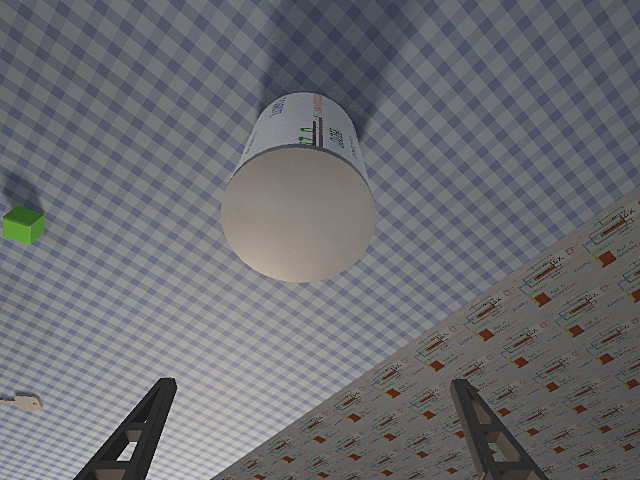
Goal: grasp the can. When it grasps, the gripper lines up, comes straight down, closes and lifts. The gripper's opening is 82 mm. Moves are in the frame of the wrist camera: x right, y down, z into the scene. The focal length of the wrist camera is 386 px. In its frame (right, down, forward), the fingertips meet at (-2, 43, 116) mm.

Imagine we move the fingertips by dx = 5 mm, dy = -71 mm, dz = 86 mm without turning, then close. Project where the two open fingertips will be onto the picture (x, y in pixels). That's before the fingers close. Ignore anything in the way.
(247, 185) and (404, 187)

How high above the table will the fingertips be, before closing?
85 mm

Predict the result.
A finger hits the can on the way in.

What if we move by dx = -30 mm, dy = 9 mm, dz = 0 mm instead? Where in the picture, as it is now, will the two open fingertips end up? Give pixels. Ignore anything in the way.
(75, 411) and (350, 412)
